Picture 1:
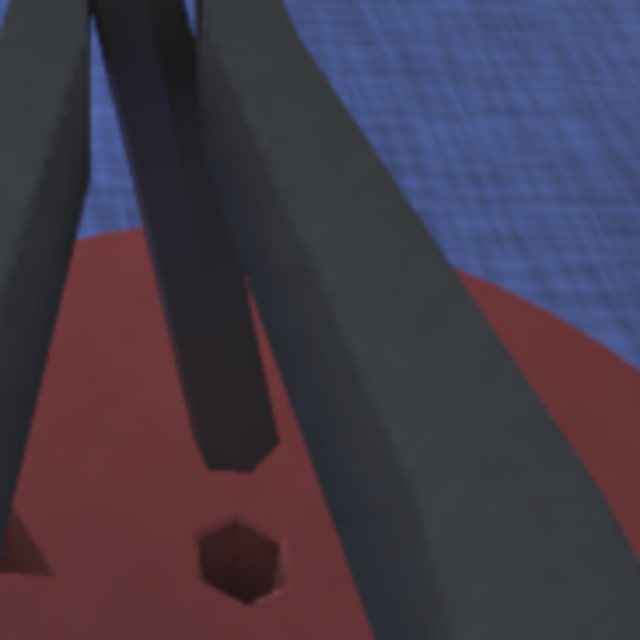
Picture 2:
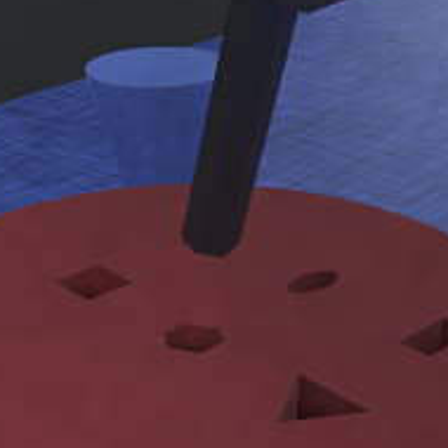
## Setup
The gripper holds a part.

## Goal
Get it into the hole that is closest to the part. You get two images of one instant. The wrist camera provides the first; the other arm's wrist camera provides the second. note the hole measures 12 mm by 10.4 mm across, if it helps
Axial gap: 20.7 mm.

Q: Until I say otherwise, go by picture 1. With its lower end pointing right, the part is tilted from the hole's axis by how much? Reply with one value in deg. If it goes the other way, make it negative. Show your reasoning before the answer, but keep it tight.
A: Lower end at [236, 441]
50 mm back along its center line: [157, 92]
If it were straight, that would be at [297, 95]
The difference has a component of 138.3 px left
At about 9.51 px/mm, that's 138.3 / 9.51 = 14.5 mm
Its top leans asin(14.5 / 50) = 17° that way, so its lower end points right
Final answer: 17

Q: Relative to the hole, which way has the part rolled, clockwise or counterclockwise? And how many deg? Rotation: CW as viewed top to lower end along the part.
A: counterclockwise, 16°

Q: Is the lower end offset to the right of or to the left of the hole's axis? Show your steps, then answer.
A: Lower end at [236, 441], hole at [242, 558]
Gap along the axis ≈ 20.7 mm
Pushed straight in, it lands at [214, 565]
Its miss has a component of 26.1 px left
Scale that way ≈ 8.32 px/mm
Offset = 26.1 / 8.32 = 3.1 mm
Final answer: left

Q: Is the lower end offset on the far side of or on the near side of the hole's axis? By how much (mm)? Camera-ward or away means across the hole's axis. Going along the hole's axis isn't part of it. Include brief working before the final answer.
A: Picture 1: lower end at [236, 441], hole at [242, 558]
Picture 2: lower end at [209, 240], hole at [192, 335]
Let g be the gap along the axis, d the offset away from picture 1's camera, and s the offset to the right in picture 1
s ≈ -3.1 mm
In picture 1 it looks 11.9 mm out along the axis: 0.65 g + 0.76 d + 0.01 s = 11.9
In picture 2 it looks 17.1 mm out along the axis: 0.87 g - 0.24 d + 0.43 s = 17.1
Solving: g = 20.6 mm, d = -2.0 mm
Final answer: near side, 2.0 mm
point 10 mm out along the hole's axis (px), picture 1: [253, 500]
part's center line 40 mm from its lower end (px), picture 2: [256, 40]
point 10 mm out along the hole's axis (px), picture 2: [192, 288]
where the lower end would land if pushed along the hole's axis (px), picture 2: [209, 340]

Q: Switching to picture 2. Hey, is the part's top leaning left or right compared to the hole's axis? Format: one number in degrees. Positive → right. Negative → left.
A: 10
